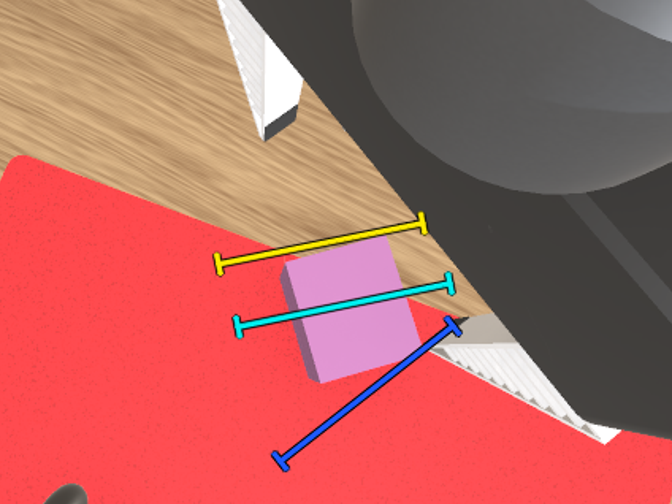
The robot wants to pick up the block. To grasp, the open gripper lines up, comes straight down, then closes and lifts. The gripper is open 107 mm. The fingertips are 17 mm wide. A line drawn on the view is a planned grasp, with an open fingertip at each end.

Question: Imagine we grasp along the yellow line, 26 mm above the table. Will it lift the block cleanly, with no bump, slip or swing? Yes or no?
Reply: No
